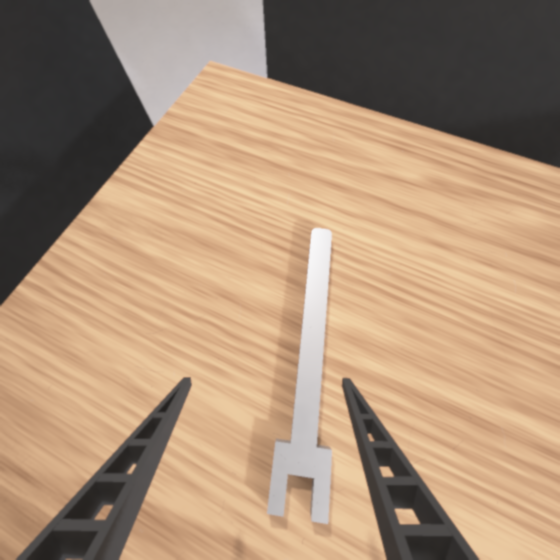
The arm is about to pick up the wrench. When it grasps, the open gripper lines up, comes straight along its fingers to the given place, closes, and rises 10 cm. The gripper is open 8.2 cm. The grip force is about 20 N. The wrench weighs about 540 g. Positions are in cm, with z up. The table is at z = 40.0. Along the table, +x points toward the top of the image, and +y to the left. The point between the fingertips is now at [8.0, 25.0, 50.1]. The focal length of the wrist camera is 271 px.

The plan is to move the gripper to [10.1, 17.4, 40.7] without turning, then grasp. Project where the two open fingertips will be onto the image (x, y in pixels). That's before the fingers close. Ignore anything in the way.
[312, 355] and [404, 356]

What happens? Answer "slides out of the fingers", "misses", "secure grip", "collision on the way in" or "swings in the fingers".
collision on the way in

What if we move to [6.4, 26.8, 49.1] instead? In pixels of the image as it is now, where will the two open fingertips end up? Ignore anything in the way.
[162, 411] and [307, 412]

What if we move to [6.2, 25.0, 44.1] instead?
[215, 407] and [327, 408]
